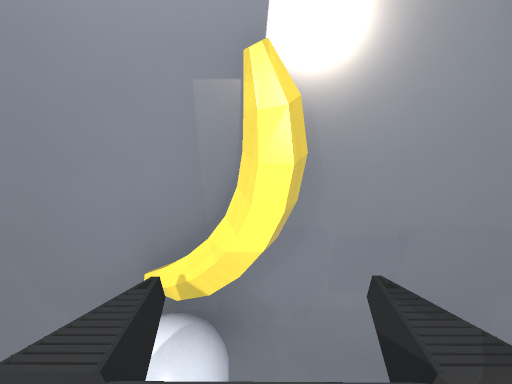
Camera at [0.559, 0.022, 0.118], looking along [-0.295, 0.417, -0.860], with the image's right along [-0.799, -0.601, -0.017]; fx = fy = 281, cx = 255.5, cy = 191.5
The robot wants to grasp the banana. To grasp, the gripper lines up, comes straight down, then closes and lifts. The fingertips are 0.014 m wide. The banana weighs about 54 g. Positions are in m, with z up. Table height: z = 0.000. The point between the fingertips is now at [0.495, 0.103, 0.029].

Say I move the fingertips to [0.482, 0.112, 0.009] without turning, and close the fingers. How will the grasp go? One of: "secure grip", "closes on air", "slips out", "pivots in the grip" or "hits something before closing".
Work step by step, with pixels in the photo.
Open fingertips: [187, 276] and [360, 275]
Their height above the table: 0.009 m
Way in: a finger hits the banana at [179, 284].
Answer: hits something before closing

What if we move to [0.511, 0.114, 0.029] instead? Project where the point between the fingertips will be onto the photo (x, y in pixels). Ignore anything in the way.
[223, 284]

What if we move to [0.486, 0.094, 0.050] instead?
[297, 326]

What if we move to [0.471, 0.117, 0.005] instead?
[281, 284]
